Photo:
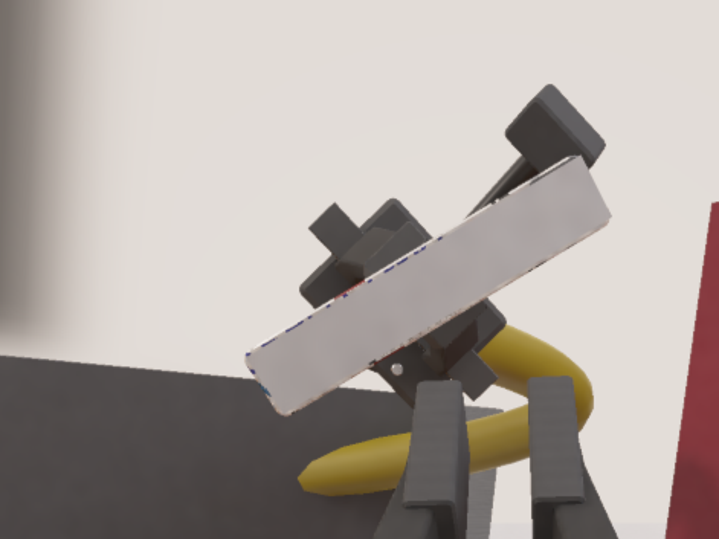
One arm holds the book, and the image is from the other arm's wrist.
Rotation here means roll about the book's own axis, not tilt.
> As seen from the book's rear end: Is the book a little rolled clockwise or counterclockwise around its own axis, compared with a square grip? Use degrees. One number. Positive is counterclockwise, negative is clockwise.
13
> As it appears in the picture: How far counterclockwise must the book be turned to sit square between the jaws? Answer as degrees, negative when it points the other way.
13
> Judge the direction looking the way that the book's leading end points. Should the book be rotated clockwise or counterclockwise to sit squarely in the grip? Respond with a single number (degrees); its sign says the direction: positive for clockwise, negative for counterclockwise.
13
